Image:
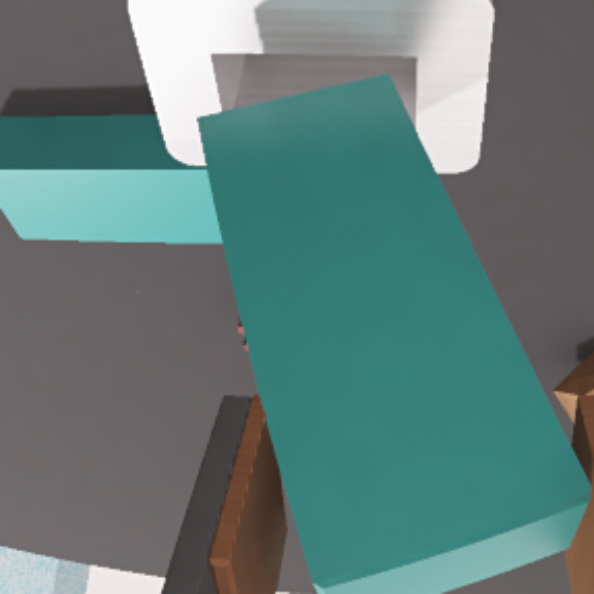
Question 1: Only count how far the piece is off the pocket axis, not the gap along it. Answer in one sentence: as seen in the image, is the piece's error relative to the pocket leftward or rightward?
Its error is leftward.
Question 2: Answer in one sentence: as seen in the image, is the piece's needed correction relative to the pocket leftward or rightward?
Its needed correction is rightward.
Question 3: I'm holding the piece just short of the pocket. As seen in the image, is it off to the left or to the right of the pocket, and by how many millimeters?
To the left, 2 mm
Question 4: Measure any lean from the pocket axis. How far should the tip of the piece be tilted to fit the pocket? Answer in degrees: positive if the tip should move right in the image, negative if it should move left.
+18°
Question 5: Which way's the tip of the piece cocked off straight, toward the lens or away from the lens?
Away
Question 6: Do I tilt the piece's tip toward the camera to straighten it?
Yes.
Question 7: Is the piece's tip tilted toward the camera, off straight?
No.
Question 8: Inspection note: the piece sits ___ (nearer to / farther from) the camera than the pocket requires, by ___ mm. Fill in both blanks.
Nearer to, 1 mm
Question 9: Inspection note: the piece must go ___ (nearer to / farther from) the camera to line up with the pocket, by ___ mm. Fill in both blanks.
Farther from, 1 mm
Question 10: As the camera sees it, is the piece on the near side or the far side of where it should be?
the near side
